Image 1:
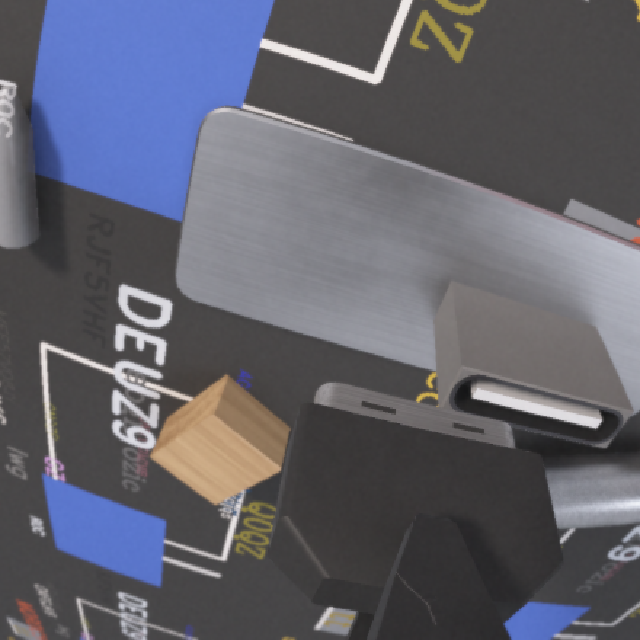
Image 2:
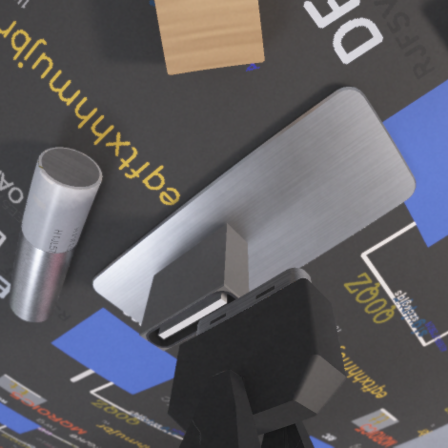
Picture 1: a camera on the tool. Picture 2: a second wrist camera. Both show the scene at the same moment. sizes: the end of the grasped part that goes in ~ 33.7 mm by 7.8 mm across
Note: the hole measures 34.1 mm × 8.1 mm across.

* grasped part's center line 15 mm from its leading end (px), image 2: (250, 352)
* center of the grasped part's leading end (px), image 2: (251, 304)

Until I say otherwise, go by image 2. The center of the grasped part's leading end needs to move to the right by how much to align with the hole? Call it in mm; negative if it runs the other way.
-16.3
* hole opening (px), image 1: (541, 412)
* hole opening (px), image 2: (190, 322)
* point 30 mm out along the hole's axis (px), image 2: (180, 411)

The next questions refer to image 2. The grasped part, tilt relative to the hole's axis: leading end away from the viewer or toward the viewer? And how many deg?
0°

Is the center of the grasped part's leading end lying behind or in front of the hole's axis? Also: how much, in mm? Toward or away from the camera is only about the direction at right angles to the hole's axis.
in front, 18.0 mm

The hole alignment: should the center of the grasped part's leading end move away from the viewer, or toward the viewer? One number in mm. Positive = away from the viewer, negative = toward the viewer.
+18.0
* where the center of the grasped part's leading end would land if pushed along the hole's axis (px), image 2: (250, 282)

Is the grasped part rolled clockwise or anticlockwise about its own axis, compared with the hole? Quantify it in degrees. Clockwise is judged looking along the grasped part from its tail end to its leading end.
anticlockwise, 1°
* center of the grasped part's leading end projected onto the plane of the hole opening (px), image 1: (415, 386)

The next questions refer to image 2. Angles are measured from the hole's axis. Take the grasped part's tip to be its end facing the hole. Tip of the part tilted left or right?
Right

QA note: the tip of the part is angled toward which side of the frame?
Right
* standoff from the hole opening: 8.0 mm
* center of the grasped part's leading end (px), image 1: (416, 418)
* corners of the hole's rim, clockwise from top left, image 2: (144, 336), (223, 289), (242, 305), (163, 348)
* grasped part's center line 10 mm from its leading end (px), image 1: (417, 465)
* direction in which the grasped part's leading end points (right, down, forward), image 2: [0.01, -0.54, 0.84]
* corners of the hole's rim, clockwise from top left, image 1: (466, 374), (625, 415), (604, 444), (448, 407)
